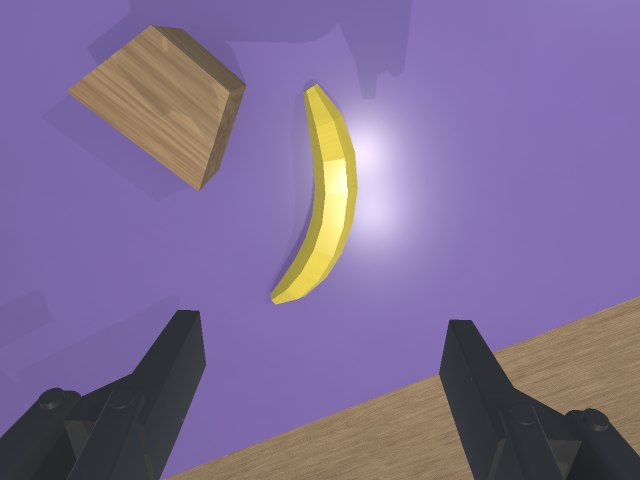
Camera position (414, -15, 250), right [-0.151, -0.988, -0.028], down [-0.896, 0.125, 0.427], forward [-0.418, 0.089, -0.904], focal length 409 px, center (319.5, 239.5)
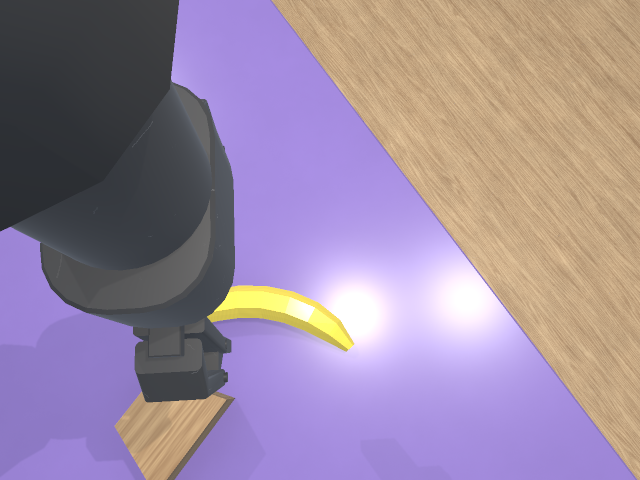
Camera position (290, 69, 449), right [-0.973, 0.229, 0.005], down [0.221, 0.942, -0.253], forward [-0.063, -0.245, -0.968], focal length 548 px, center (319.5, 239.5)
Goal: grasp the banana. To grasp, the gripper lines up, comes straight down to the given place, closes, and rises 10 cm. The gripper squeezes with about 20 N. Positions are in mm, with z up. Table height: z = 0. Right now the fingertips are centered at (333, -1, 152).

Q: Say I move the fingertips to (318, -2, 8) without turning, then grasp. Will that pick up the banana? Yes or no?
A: Yes

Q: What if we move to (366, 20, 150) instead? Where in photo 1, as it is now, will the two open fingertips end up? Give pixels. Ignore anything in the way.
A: (100, 250) and (363, 258)

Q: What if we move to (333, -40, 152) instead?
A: (329, 325) and (578, 334)

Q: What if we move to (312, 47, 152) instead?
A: (83, 404) and (299, 413)

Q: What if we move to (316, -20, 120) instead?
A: (284, 317) and (474, 324)

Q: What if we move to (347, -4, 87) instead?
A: (245, 217) and (414, 223)

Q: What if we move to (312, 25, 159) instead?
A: (135, 416) and (367, 426)

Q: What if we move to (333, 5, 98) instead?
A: (225, 258) and (397, 264)
